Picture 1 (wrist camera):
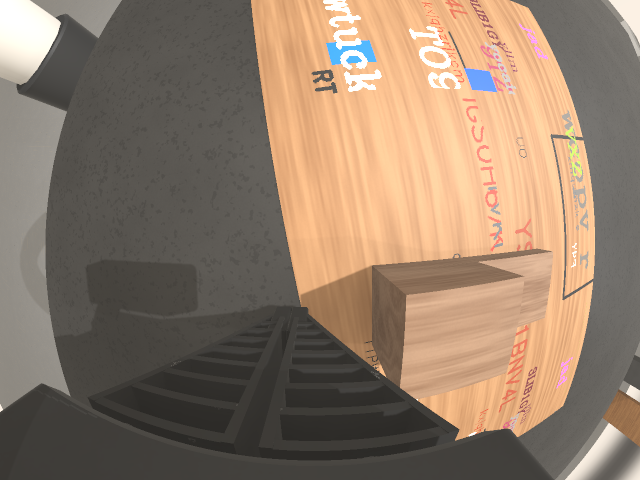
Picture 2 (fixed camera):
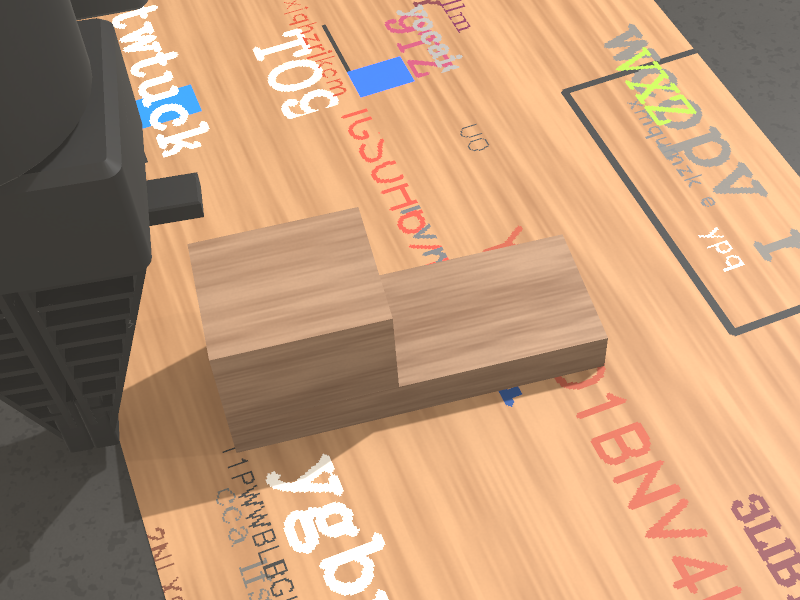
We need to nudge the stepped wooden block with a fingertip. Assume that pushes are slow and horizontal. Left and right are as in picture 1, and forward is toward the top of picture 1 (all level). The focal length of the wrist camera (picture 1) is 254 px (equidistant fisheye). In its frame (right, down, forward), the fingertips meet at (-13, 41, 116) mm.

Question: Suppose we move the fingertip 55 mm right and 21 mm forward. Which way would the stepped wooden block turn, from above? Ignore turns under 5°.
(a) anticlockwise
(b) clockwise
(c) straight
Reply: b

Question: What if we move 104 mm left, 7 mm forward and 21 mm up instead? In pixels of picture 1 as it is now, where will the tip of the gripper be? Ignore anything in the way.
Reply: (96, 309)

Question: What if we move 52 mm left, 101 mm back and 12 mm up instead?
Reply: (219, 459)
